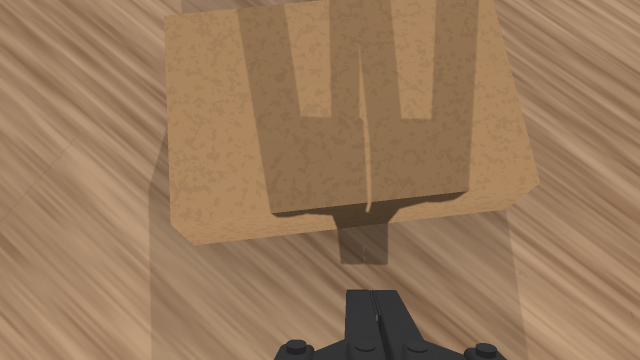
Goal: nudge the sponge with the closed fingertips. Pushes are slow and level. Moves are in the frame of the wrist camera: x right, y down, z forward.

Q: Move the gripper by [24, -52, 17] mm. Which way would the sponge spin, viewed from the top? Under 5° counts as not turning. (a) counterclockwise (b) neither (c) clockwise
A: a
